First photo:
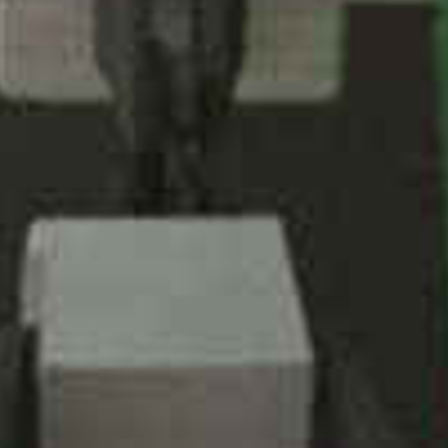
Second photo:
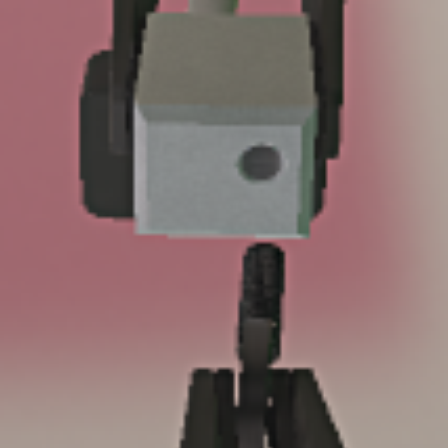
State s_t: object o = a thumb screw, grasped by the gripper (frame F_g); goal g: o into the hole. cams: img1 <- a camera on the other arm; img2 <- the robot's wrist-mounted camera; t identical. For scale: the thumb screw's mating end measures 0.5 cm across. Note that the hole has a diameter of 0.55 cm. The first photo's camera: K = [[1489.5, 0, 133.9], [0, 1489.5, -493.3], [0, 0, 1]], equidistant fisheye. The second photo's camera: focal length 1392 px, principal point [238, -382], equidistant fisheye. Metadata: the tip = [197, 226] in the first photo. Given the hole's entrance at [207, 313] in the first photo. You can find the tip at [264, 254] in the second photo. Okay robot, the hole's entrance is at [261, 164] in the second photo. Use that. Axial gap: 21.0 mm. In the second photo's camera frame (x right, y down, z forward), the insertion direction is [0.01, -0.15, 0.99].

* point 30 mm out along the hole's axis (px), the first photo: [192, 194]
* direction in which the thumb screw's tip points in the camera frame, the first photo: [0.07, 0.24, -0.97]
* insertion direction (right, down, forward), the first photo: [0.02, 0.01, -1.00]
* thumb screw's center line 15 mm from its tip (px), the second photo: [257, 352]
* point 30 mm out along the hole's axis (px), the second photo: [264, 299]
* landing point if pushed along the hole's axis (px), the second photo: [263, 164]
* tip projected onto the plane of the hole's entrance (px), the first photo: [209, 313]

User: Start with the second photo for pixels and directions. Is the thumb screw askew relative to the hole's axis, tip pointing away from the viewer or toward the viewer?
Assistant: toward

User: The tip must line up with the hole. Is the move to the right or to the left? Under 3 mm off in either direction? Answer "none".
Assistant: none

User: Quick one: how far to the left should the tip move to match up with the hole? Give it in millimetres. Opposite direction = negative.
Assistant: 0
